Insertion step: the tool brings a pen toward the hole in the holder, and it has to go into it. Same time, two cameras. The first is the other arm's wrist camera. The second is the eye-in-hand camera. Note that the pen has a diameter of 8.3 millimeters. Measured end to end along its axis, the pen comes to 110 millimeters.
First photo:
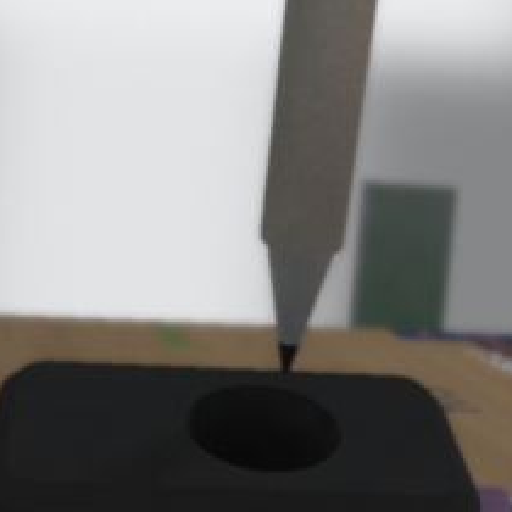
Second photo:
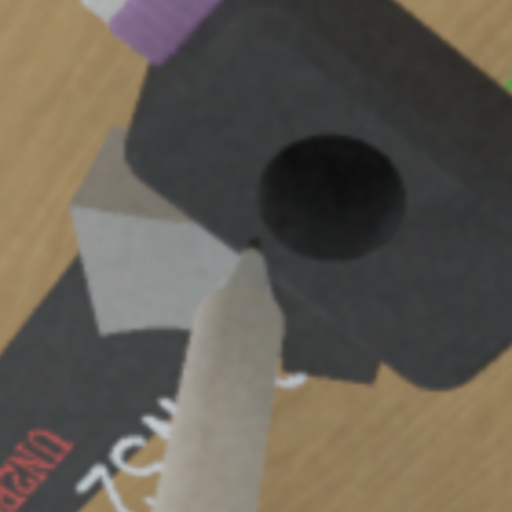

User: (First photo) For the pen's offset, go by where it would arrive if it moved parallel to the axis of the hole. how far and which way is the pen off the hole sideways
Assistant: 1.5 mm right
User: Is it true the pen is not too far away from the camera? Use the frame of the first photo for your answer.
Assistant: No
